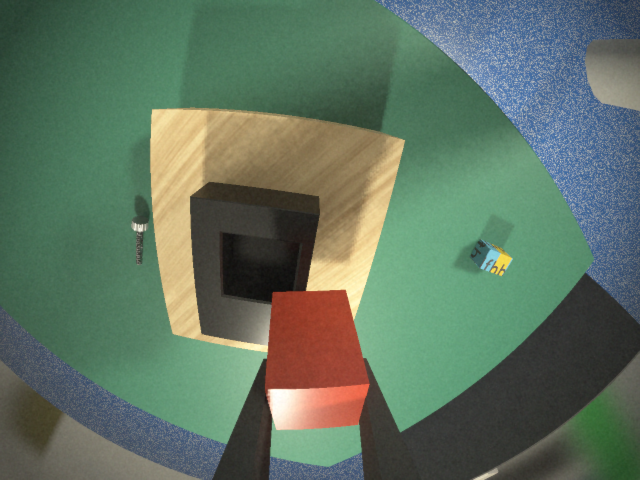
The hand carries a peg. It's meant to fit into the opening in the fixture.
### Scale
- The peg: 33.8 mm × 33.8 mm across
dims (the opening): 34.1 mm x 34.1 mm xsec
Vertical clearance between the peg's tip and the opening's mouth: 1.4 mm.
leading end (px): (309, 317)
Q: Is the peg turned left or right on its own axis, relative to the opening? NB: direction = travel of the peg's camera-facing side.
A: left
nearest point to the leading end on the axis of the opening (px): (257, 274)
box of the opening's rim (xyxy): [221, 233, 300, 306]
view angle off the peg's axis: 44°
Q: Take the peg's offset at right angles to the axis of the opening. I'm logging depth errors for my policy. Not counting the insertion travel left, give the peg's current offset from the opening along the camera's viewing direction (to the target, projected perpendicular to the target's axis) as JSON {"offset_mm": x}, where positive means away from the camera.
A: {"offset_mm": 22}
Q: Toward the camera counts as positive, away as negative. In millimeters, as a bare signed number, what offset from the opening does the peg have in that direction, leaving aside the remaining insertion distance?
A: -22
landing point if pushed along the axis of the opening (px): (310, 315)
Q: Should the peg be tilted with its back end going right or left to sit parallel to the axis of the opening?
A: left
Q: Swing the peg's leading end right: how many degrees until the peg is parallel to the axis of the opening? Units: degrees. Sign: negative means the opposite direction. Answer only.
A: 4
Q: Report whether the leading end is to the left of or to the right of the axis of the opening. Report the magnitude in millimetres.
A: right, 27 mm
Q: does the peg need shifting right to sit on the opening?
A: no
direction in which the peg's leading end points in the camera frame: [-0.09, -0.47, 0.88]
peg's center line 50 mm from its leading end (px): (317, 407)
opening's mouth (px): (257, 272)
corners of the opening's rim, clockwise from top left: (221, 233), (300, 244), (291, 306), (222, 295)
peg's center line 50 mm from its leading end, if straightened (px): (308, 406)
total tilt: 4°
